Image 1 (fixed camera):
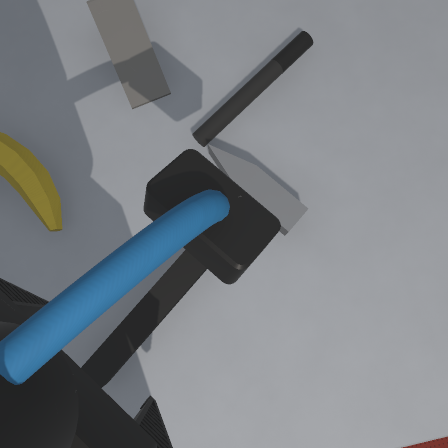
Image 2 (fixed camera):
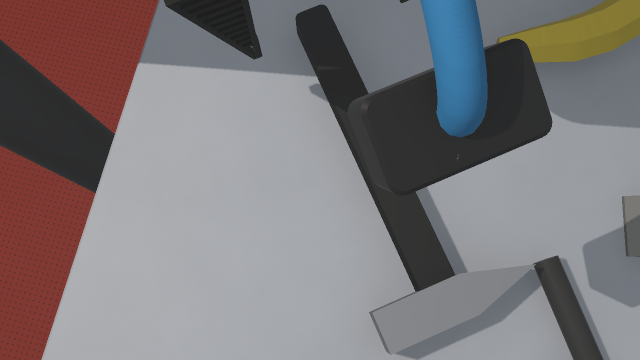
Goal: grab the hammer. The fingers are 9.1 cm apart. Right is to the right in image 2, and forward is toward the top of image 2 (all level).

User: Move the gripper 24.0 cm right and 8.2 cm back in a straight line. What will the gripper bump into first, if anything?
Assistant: Nothing
